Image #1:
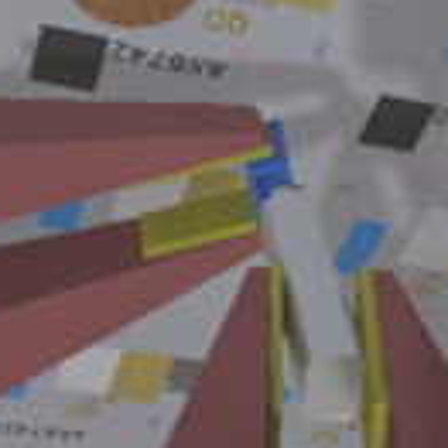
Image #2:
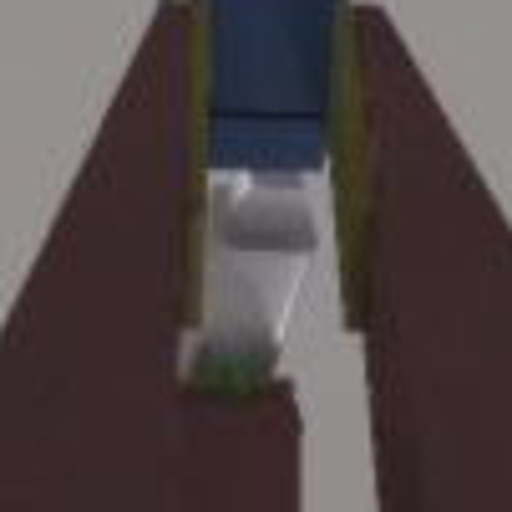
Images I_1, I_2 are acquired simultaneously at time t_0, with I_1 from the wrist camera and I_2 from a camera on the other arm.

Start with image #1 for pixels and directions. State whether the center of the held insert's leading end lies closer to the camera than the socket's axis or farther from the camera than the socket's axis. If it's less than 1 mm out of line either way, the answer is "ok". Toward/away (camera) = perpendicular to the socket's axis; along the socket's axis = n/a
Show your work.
Image #1: tip at (280, 200), socket at (273, 197)
Image #2: tip at (276, 178), socket at (263, 148)
Let g be the gap along the axis, d the offset away from image #1's camera, and s the offset to the right in image #1
s ≈ 1.3 mm
In image #1 it looks 0.8 mm out along the axis: 0.47 g + 0.88 d - 0.01 s = 0.8
In image #2 it looks 3.2 mm out along the axis: 0.8 g + 0.06 d - 0.6 s = 3.2
Solving: g = 5.1 mm, d = -1.8 mm
Final answer: closer
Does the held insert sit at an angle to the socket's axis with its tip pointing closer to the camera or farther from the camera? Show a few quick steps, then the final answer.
If it were straight, the held insert would be seen about 28° from end-on
It's seen about 40° from end-on
Its tail end leans 40 - 28 = 12° farther from the camera, so its tip points closer to the camera
Final answer: closer
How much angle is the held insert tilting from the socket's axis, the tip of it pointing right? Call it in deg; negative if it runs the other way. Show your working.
Tip at (280, 200)
30 mm back along its center line: (313, 312)
If it were straight, that would be at (293, 286)
The difference has a component of 17.1 px right
At about 5.9 px/mm, that's 17.1 / 5.9 = 2.9 mm
Its tail end leans asin(2.9 / 30) = 6° that way, so its tip points left
Final answer: -6
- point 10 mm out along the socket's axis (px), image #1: (276, 221)
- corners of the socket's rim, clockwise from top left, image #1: (256, 177), (281, 172), (289, 216), (265, 221)
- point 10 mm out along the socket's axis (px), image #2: (260, 221)
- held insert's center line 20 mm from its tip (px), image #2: (236, 304)
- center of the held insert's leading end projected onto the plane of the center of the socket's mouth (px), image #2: (278, 140)
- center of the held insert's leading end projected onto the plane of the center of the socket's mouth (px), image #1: (278, 188)
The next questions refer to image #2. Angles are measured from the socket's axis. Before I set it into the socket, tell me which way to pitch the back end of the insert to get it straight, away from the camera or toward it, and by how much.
Toward the camera by 4°
